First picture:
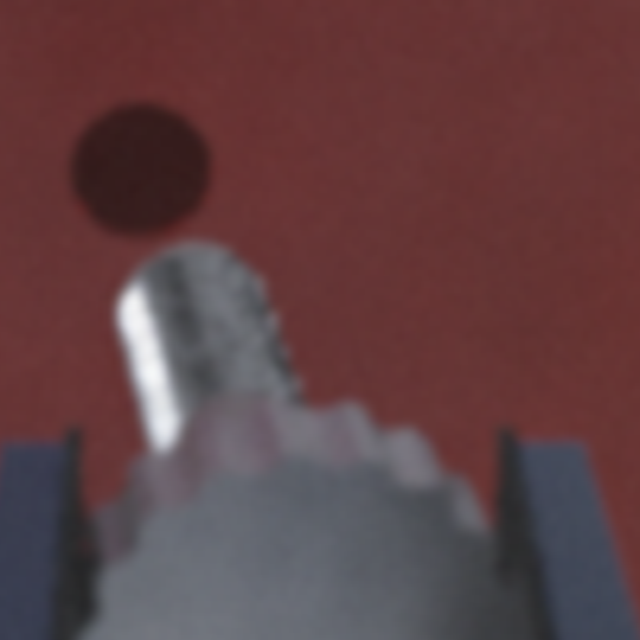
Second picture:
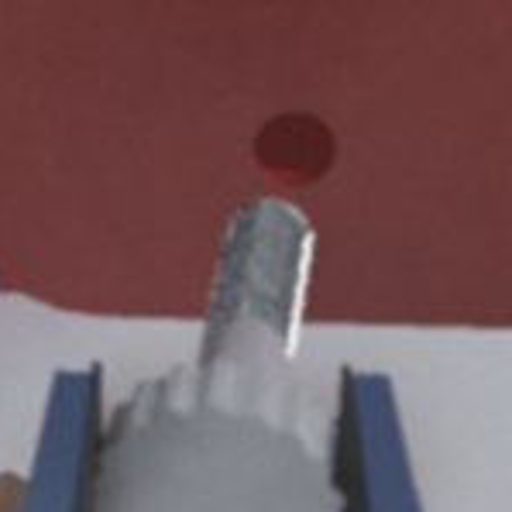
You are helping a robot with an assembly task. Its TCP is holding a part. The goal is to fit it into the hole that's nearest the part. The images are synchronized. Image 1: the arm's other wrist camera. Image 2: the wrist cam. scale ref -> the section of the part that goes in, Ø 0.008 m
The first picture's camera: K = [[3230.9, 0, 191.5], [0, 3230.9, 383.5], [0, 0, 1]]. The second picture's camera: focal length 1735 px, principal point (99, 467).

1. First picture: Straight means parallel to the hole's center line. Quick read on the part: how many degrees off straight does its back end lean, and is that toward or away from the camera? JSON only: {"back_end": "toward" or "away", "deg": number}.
{"back_end": "away", "deg": 2}
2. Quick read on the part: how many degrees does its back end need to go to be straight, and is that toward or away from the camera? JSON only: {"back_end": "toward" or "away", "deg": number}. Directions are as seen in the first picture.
{"back_end": "toward", "deg": 2}
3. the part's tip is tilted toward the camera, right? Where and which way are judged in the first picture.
yes
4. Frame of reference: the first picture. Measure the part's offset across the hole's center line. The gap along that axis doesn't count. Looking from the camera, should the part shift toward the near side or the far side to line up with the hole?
Near side
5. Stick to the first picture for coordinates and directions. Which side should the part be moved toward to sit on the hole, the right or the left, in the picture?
left
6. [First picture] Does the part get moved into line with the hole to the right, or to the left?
left
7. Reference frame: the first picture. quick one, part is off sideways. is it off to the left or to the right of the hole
to the right
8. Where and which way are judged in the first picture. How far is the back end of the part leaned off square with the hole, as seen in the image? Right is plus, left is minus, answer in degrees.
4°
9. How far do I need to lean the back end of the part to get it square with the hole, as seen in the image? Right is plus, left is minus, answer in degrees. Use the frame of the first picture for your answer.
-4°
